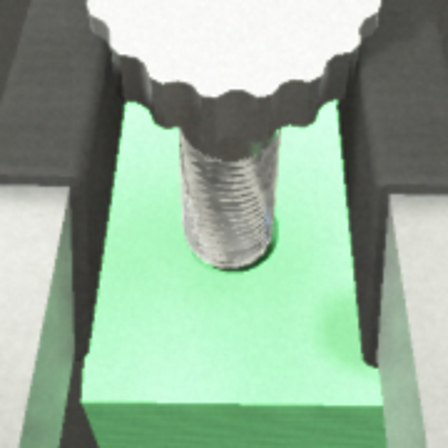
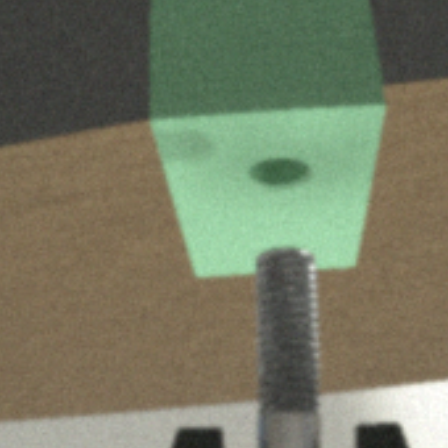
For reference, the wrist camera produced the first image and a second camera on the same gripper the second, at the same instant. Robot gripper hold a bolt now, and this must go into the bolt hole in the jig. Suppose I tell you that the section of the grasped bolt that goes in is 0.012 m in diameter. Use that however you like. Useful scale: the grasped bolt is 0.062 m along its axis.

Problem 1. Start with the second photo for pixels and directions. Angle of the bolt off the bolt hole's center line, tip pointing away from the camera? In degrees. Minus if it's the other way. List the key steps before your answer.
If it were straight, the bolt would be seen about 68° from end-on
It's seen about 68° from end-on
Its rear end leans 68 - 68 = 0°
Answer: 0

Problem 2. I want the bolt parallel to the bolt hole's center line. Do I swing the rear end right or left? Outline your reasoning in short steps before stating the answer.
Tip at [285, 257]
30 mm back along its center line: [289, 412]
If it were straight, that would be at [297, 412]
The difference has a component of 7.7 px left
At about 5.56 px/mm, that's 7.7 / 5.56 = 1.4 mm
Its rear end leans asin(1.4 / 30) = 3° that way, so its tip points right
Answer: Right

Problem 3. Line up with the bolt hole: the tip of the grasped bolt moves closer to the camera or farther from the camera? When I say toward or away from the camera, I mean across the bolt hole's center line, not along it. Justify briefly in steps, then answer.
The second photo: tip at [285, 257], bolt hole at [278, 175]
The first photo: tip at [227, 226], bolt hole at [234, 228]
Let g be the gap along the axis, d the offset away from the second photo's camera, and s the offset to the right in the second photo
s ≈ 0.1 mm
In the second photo it looks 15.8 mm out along the axis: 0.88 g + 0.47 d = 15.8
In the first photo it looks 0.2 mm out along the axis: 0.4 g + 0.92 d + 0.07 s = 0.2
Solving: g = 23.2 mm, d = -9.9 mm
Answer: Farther
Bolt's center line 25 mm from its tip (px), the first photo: [229, 139]
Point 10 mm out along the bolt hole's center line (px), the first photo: [232, 199]
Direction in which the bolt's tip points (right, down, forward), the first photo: [-0.01, 0.56, 0.83]
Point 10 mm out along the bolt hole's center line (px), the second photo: [281, 217]
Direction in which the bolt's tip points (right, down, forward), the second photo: [-0.01, -0.95, 0.33]
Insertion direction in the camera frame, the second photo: [-0.06, -0.94, 0.33]
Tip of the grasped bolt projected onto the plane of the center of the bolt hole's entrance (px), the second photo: [277, 152]
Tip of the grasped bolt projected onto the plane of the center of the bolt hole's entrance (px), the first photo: [233, 292]
